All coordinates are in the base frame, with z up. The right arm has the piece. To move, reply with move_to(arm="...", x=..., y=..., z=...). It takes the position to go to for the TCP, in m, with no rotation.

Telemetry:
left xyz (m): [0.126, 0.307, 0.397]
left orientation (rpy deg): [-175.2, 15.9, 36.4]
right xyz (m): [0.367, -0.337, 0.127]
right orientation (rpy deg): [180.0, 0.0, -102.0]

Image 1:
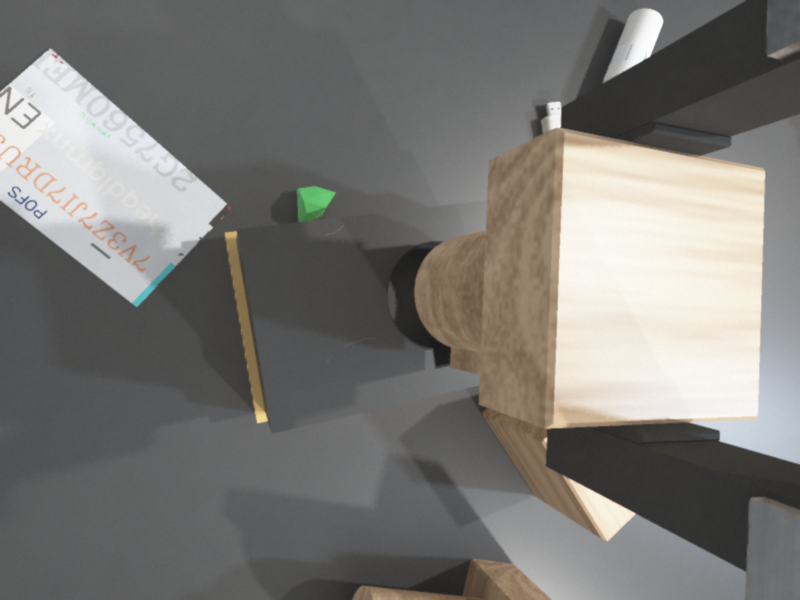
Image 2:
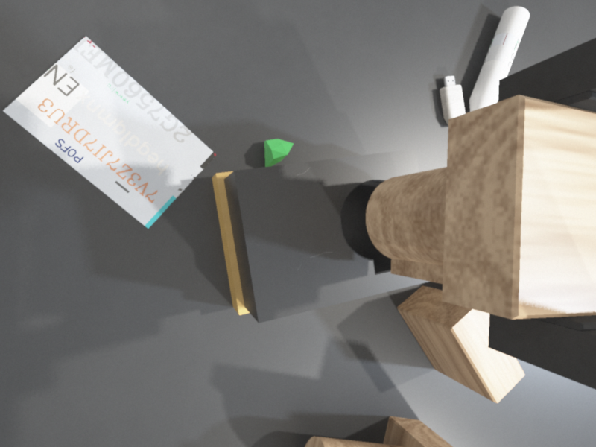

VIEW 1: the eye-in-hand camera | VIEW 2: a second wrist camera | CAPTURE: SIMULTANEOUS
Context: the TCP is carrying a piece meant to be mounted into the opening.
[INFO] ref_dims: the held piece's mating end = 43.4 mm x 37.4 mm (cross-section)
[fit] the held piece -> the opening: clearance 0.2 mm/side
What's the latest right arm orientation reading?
[180.0, 0.0, -102.0]
